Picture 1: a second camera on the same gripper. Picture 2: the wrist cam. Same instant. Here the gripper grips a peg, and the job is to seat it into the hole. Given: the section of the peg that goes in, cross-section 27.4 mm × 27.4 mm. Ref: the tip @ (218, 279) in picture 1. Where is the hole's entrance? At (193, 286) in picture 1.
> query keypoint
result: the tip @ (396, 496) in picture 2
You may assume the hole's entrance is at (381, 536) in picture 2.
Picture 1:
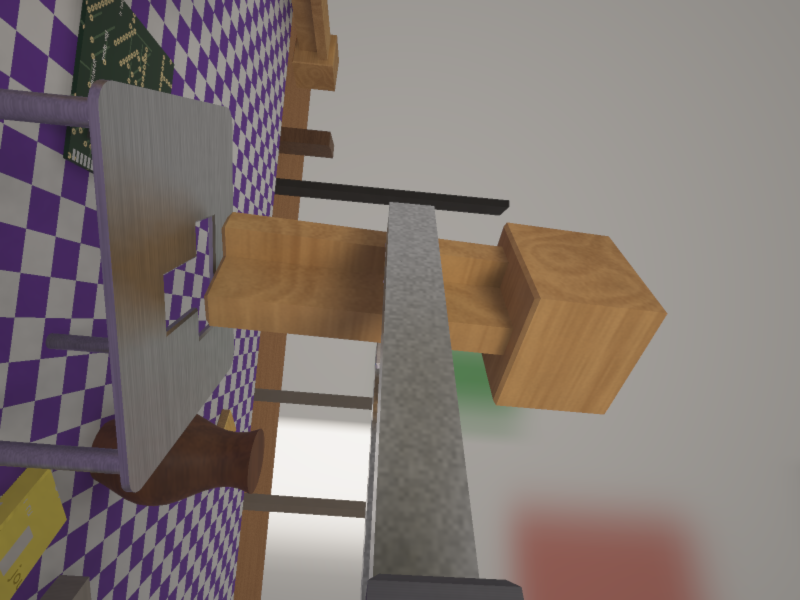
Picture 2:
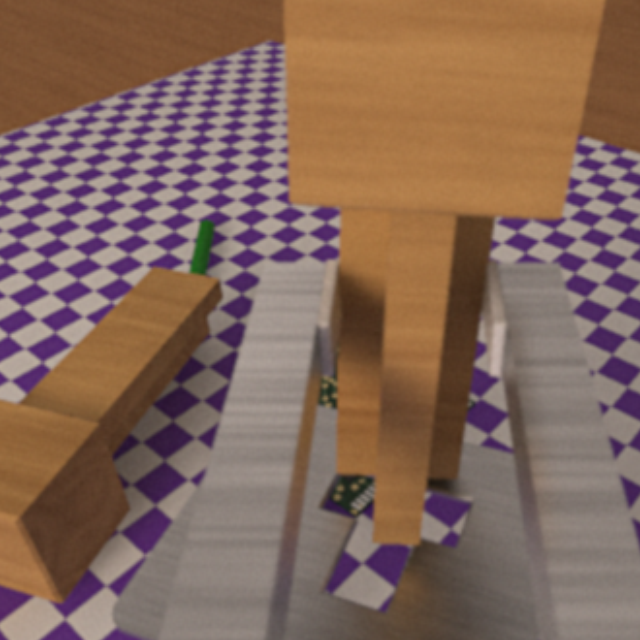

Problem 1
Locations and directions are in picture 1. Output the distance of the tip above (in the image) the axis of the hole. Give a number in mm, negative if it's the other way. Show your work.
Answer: Tip at (218, 279), hole at (193, 286)
Gap along the axis ≈ 3.1 mm
Pushed straight in, it lands at (206, 278)
Its miss has a component of 9.0 px toward the top of the picture
Scale that way ≈ 3.8 px/mm
Offset = 9.0 / 3.8 = 2.4 mm
Final answer: 2.4
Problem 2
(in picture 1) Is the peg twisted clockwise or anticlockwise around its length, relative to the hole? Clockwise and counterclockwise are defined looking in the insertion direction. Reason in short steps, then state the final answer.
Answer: Across its tip, its midline runs from (215, 239) to (220, 315)
Matched to the hole, that would run from (219, 234) to (216, 322)
So it's rolled about 19° anticlockwise
Final answer: Anticlockwise
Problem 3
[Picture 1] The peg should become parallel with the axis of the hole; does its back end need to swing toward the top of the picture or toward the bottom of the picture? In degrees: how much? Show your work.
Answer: Tip at (218, 279)
50 mm back along its center line: (399, 299)
If it were straight, that would be at (400, 295)
The difference has a component of 4.3 px toward the bottom of the picture
At about 3.56 px/mm, that's 4.3 / 3.56 = 1.2 mm
Its back end leans asin(1.2 / 50) = 1° that way, so its tip points toward the top of the picture
Final answer: 1° up
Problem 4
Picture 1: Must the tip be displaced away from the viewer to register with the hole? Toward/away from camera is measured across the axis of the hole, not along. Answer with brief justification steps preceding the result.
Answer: Picture 1: tip at (218, 279), hole at (193, 286)
Picture 2: tip at (396, 496), hole at (381, 536)
Let g be the gap along the axis, d the offset away from picture 1's camera, and s the offset downward in picture 1
s ≈ -2.4 mm
In picture 1 it looks 5.9 mm out along the axis: 0.93 g + 0.36 d = 5.9
In picture 2 it looks 3.7 mm across the axis (right is positive): 0.65 d + 0.76 s = 3.7
Solving: g = 3.1 mm, d = 8.5 mm
Final answer: No
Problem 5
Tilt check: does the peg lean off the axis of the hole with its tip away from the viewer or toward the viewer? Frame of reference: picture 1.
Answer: Toward
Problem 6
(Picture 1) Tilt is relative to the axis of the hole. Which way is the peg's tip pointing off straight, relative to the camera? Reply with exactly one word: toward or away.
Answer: toward
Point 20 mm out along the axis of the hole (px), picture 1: (272, 293)
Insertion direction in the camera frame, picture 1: [-1.00, -0.09, -0.04]
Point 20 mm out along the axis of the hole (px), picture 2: (378, 475)
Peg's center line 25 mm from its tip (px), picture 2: (403, 411)
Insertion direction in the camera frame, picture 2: [0.01, 0.79, 0.61]
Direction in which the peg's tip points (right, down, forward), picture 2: [-0.07, 0.83, 0.56]
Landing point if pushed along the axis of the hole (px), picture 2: (396, 505)
